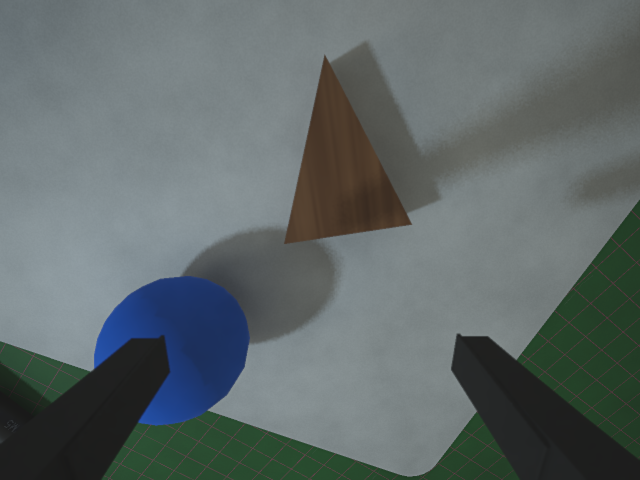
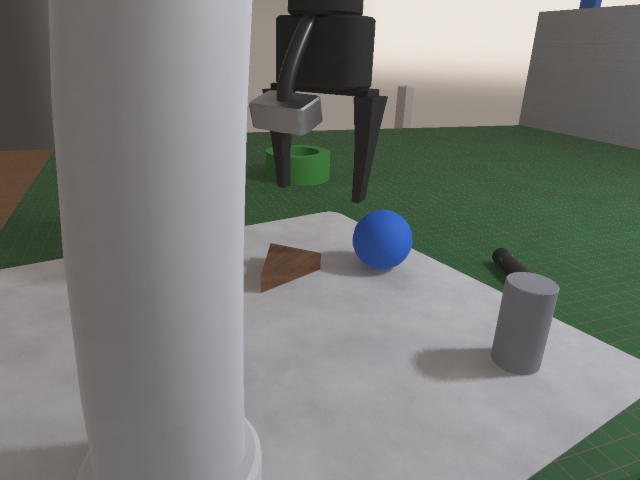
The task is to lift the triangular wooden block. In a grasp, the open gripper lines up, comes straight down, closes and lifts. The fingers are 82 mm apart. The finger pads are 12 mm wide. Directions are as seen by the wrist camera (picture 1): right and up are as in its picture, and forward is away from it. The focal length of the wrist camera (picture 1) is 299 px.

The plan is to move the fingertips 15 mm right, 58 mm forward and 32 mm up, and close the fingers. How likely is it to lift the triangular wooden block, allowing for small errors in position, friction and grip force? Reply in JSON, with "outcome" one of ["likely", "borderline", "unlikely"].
{"outcome": "borderline"}

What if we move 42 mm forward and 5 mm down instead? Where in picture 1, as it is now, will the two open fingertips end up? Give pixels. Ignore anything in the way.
[217, 328] and [410, 327]

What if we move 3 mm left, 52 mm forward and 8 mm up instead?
[220, 291] and [397, 291]

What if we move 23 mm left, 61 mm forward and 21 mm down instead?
[184, 349] and [352, 348]

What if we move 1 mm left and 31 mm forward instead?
[205, 323] and [416, 322]
